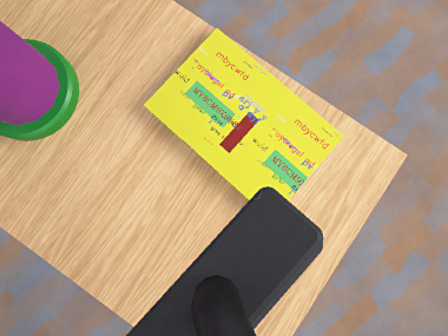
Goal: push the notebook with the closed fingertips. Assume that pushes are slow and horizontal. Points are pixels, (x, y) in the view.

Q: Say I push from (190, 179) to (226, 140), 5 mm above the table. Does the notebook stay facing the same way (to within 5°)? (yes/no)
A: yes
